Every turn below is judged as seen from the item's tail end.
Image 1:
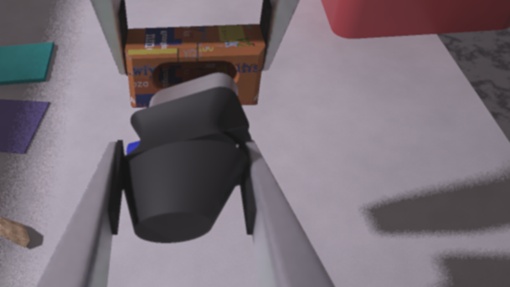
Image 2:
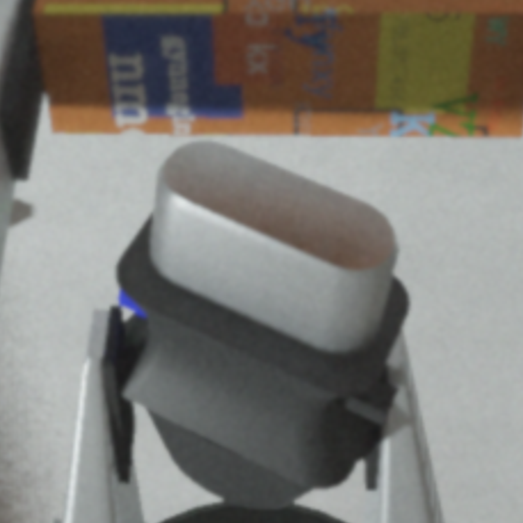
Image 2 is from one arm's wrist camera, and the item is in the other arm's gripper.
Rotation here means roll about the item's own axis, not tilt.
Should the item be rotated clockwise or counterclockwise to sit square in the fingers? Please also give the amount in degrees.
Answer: Clockwise, 23 degrees
